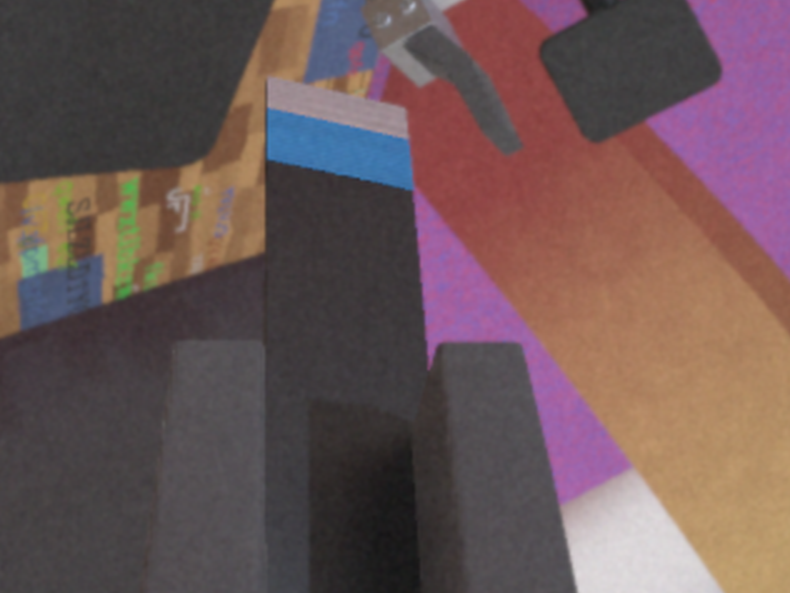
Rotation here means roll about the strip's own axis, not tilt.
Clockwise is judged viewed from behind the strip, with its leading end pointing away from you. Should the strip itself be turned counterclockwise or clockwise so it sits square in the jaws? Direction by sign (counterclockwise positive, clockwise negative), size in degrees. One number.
+16

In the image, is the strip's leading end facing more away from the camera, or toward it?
Away
